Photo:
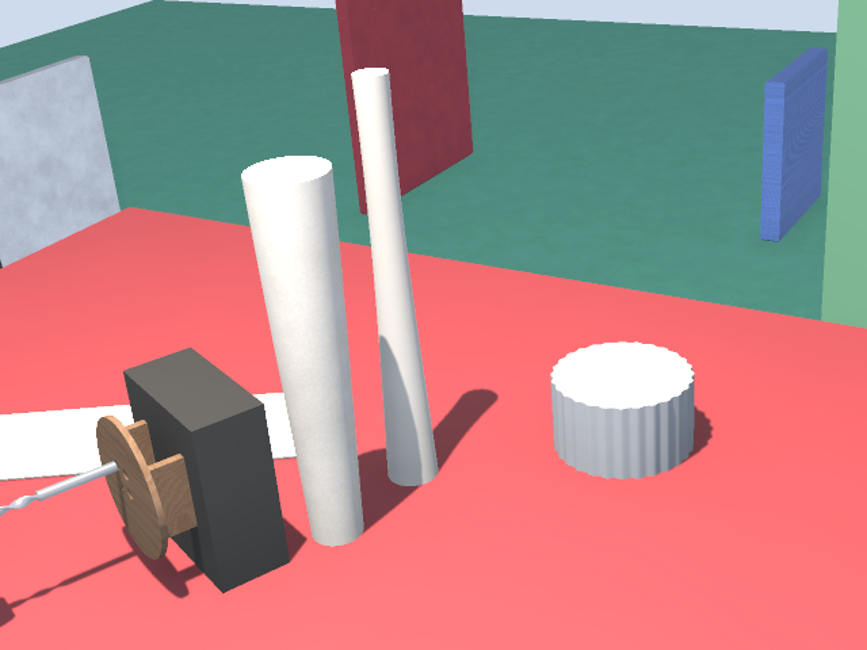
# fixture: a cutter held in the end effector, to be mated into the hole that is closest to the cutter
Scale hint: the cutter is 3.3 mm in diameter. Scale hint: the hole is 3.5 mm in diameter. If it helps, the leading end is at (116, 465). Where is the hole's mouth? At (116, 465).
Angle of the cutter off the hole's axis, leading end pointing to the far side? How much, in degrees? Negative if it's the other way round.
0
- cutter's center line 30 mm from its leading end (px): (23, 501)
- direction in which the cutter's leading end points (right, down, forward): [0.82, -0.31, 0.48]
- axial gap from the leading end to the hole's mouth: 0.2 mm
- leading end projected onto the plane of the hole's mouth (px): (116, 465)
